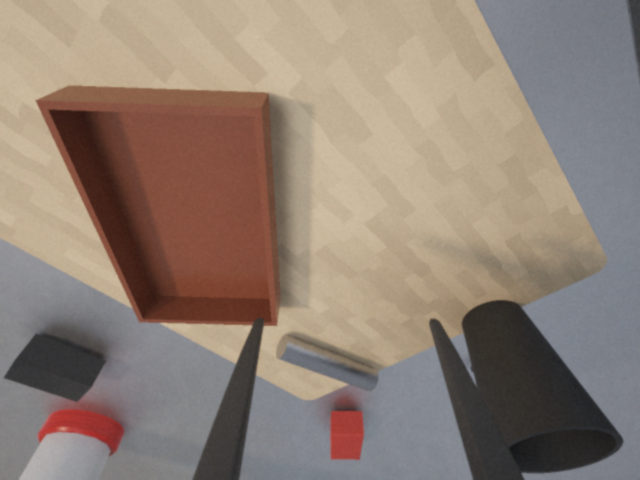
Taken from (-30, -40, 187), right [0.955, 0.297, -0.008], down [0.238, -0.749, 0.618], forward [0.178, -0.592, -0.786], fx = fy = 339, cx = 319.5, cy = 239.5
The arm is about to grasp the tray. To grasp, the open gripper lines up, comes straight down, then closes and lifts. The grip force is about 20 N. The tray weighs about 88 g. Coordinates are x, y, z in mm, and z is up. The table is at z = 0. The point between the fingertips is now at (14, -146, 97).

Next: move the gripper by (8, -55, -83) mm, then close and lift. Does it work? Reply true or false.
false

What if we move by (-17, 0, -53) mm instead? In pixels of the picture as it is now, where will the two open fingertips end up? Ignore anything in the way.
(245, 233) and (375, 233)

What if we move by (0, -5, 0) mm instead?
(261, 327) and (423, 328)

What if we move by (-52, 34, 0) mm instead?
(129, 226) and (337, 227)

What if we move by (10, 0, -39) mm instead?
(292, 262) and (427, 263)
